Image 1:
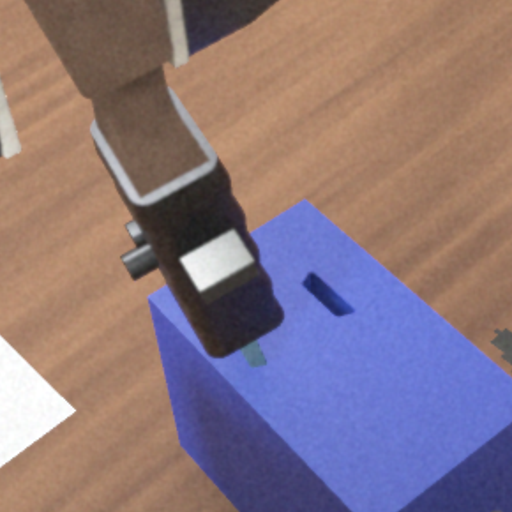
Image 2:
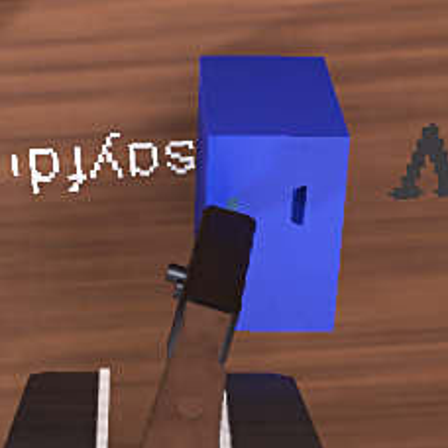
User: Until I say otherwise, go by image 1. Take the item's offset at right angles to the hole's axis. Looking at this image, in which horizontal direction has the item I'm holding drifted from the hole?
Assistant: To the left.
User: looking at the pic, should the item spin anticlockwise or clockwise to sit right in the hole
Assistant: anticlockwise
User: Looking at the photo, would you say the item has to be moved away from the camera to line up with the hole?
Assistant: Yes
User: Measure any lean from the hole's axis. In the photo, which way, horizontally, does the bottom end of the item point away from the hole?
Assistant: Right
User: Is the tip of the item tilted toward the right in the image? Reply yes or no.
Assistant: yes
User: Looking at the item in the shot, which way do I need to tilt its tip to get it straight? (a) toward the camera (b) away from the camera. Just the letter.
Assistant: a
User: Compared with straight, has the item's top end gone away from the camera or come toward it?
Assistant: Toward
